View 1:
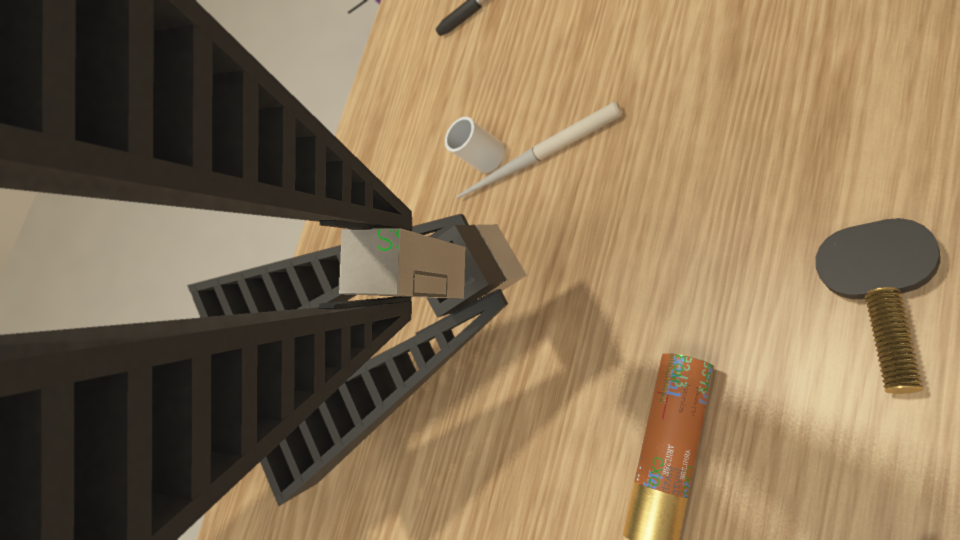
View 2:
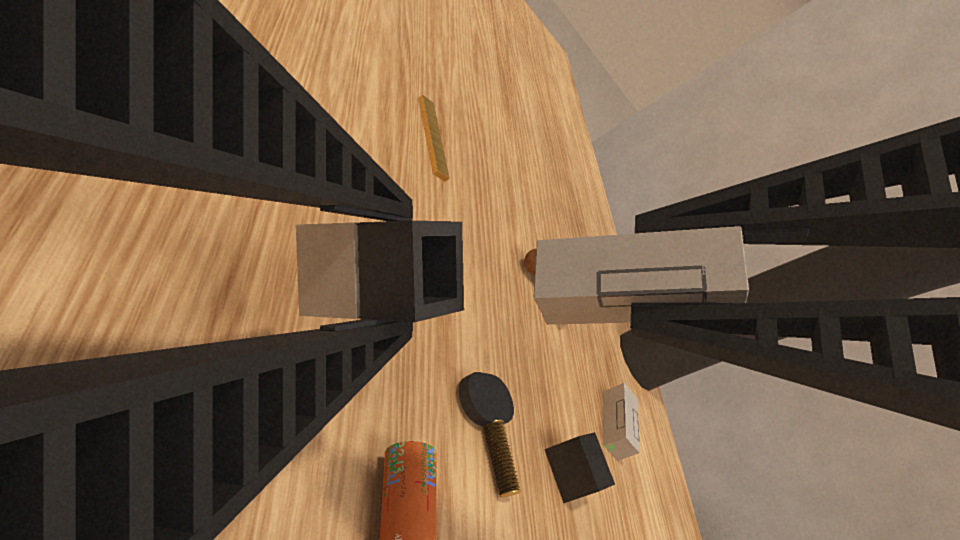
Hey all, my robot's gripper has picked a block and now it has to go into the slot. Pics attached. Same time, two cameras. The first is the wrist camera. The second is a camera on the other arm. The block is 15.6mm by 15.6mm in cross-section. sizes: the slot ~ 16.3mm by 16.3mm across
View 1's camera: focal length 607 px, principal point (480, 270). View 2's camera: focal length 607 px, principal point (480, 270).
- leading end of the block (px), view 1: (441, 272)
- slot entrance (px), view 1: (445, 272)
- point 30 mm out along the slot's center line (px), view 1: (398, 280)
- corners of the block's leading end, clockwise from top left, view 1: (418, 247), (465, 247), (464, 298), (416, 297)
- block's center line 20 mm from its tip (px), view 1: (414, 268)
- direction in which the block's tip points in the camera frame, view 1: [0.31, 0.06, 0.95]
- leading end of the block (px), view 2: (541, 283)
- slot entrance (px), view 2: (440, 268)
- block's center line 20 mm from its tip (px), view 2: (624, 279)
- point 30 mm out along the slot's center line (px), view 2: (554, 269)
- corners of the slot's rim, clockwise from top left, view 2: (421, 236), (455, 235), (457, 297), (423, 304)
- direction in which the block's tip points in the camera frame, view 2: [-0.95, 0.05, 0.29]
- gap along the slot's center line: 22.8 mm
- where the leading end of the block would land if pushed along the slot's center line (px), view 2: (460, 281)
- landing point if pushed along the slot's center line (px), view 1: (473, 267)

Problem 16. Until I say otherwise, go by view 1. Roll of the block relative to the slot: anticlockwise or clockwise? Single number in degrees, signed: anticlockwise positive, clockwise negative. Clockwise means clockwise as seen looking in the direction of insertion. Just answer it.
-31.1

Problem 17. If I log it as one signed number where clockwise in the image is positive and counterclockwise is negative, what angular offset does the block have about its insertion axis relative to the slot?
31.1°

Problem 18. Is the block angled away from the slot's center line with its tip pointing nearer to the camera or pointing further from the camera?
further

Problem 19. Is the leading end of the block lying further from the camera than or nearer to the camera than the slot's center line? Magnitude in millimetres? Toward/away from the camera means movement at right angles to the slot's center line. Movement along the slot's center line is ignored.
11.1 mm nearer

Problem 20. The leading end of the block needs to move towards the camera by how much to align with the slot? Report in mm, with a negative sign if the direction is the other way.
-11.1

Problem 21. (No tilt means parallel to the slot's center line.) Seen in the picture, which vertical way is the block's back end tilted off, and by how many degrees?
Up, 6.6°

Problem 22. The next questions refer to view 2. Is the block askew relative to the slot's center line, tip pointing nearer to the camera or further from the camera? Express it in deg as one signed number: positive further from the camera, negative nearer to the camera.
-10.3
